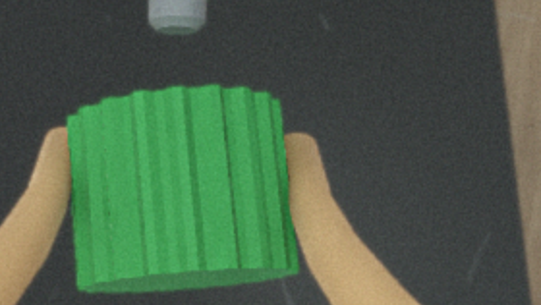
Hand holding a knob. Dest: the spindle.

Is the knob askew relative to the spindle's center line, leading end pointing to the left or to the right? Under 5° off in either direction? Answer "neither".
Left
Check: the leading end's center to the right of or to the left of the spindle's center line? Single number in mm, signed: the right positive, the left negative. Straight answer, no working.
-0.3
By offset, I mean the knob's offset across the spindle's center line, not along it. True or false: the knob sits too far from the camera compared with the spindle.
True
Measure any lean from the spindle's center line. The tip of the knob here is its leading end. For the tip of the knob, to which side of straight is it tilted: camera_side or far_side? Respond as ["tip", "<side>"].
["tip", "far_side"]
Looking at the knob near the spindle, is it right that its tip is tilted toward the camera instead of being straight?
No
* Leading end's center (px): (172, 115)
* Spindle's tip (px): (177, 30)
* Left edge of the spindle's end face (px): (157, 30)
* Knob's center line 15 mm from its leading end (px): (183, 237)
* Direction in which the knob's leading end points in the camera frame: [-0.07, -0.97, 0.22]
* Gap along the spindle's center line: 9.4 mm
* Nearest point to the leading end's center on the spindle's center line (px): (174, 109)
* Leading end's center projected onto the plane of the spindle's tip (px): (174, 39)
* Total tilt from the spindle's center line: 9°
